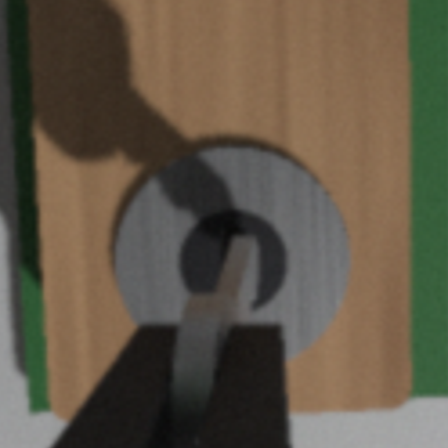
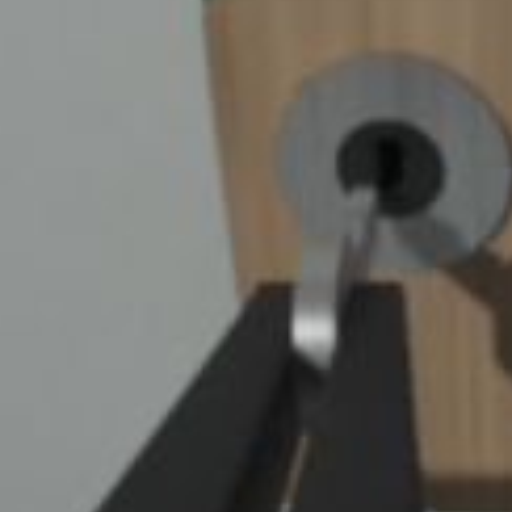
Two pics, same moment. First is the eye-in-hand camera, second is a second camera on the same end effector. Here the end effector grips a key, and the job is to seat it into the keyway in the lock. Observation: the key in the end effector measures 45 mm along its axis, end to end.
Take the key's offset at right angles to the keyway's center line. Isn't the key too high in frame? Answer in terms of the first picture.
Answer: Yes

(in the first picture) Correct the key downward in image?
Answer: Yes

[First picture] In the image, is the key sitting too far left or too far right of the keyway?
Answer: Right

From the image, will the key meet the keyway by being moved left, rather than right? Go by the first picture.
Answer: Yes

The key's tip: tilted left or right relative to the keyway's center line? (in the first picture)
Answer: right

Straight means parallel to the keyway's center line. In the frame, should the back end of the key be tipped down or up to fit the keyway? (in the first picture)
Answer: up

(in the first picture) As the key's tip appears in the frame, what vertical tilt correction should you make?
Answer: Tip tilted down
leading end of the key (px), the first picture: [248, 258]
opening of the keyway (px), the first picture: [233, 262]
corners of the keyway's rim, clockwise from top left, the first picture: [220, 229], [245, 229], [247, 294], [222, 295]
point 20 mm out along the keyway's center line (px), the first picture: [224, 308]
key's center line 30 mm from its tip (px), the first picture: [215, 373]
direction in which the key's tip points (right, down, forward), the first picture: [0.00, -0.28, 0.96]
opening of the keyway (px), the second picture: [390, 169]
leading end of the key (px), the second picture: [367, 200]
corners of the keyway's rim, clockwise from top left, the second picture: [375, 137], [401, 138], [404, 200], [379, 199]
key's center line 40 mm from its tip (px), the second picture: [322, 361]
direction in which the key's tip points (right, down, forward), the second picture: [0.00, -0.28, 0.96]
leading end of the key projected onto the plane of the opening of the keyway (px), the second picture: [374, 181]
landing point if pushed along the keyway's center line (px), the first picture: [249, 248]
